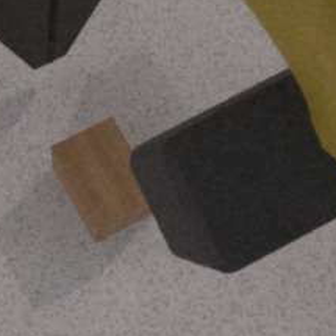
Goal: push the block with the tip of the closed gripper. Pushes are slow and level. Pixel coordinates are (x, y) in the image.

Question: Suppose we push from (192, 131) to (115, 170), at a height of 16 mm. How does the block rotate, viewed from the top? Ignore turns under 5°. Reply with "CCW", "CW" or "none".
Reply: none
